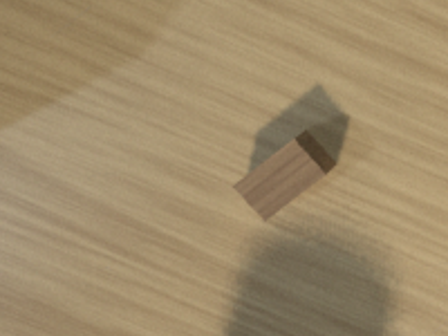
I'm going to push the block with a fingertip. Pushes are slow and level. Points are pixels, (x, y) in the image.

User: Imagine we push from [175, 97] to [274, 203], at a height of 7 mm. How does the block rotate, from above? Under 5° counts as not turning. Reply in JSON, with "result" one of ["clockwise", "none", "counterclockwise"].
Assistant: {"result": "counterclockwise"}
